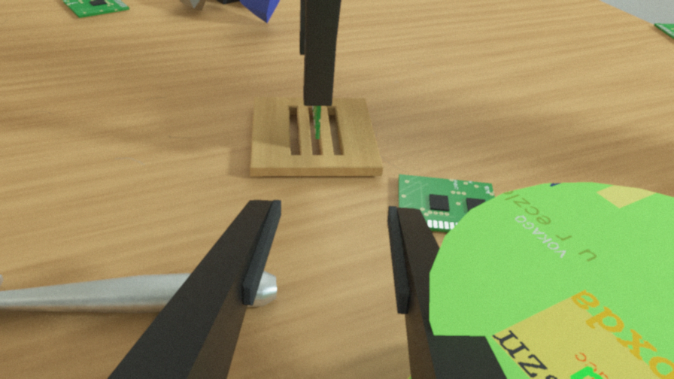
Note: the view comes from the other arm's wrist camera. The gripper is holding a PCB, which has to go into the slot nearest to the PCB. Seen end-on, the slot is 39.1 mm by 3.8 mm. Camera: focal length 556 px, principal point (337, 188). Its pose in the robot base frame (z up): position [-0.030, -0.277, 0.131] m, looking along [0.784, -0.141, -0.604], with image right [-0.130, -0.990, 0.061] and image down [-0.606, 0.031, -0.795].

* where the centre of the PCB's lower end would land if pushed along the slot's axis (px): (314, 128)

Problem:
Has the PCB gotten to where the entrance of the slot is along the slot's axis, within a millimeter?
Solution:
no
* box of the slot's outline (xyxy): [308, 106, 321, 154]
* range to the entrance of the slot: 24.0 cm
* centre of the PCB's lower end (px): (315, 115)
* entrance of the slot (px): (314, 128)

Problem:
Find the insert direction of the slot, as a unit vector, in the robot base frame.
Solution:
[0.00, 0.00, -1.00]

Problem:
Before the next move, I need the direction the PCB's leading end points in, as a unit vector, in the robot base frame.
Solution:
[0.00, 0.00, -1.00]

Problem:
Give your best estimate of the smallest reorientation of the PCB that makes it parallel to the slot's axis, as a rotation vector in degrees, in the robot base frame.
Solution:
[0, 0, 0]
